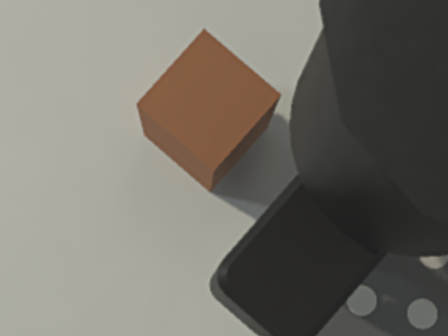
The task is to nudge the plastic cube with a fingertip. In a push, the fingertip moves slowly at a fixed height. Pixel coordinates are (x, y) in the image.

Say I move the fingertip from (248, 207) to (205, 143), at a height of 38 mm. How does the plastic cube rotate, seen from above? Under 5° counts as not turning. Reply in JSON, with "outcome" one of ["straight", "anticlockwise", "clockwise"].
{"outcome": "clockwise"}
